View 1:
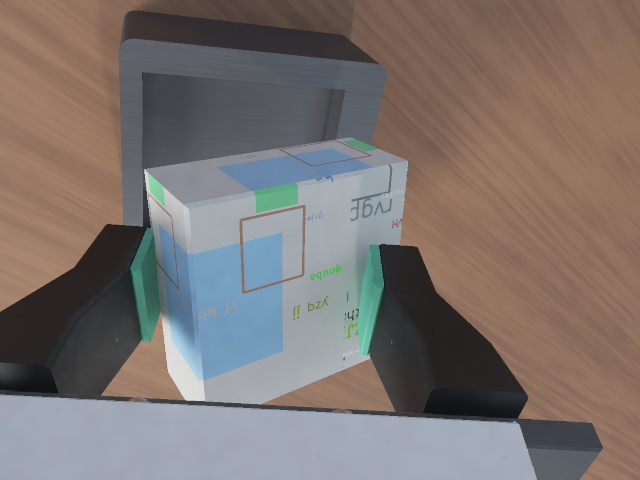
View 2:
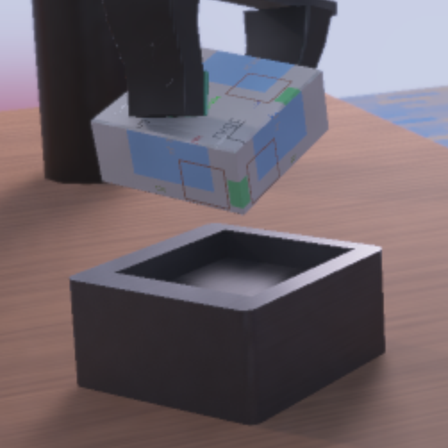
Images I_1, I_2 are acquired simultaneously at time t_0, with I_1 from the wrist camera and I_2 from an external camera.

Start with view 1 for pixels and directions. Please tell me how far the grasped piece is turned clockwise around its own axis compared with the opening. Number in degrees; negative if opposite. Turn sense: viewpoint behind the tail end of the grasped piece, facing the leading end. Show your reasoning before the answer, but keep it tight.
Across its leading end, its midline runs from (159, 277) to (341, 230)
Matched to the opening, that would run from (158, 269) to (340, 237)
So it's rolled about 5° anticlockwise
Final answer: -5
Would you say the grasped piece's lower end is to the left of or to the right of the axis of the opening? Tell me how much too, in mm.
left, 1.7 mm
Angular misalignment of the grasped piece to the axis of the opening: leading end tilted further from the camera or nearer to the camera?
further
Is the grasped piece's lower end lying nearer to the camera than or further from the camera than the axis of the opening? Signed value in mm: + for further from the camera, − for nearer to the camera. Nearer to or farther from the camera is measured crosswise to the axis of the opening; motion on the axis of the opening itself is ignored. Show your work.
View 1: leading end at (259, 251), opening at (240, 174)
View 2: leading end at (218, 156), opening at (237, 260)
Let g be the gap along the axis, d the offset away from view 1's camera, and s the offset to the right in view 1
s ≈ -1.7 mm
In view 1 it looks 21.4 mm out along the axis: 0.45 g + 0.89 d + 0.01 s = 21.4
In view 2 it looks 36.1 mm out along the axis: 0.96 g + 0.09 d - 0.27 s = 36.1
Solving: g = 36.6 mm, d = 5.6 mm
Final answer: 5.6
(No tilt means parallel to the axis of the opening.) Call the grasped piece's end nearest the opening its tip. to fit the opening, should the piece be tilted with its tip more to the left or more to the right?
right
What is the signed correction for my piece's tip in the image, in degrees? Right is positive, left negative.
19°
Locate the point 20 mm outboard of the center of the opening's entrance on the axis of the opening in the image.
(250, 204)
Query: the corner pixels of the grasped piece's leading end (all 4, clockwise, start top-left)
(147, 171), (346, 139), (337, 308), (169, 366)
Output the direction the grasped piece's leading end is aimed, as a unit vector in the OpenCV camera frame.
[-0.55, -0.38, 0.74]
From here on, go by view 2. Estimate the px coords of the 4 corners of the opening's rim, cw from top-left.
(114, 272), (224, 229), (356, 248), (251, 296)
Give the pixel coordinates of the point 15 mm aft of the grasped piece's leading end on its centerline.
(212, 119)
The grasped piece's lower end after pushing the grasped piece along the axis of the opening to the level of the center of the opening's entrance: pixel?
(224, 258)
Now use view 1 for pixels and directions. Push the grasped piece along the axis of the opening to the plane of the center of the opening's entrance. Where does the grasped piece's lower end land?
(240, 189)
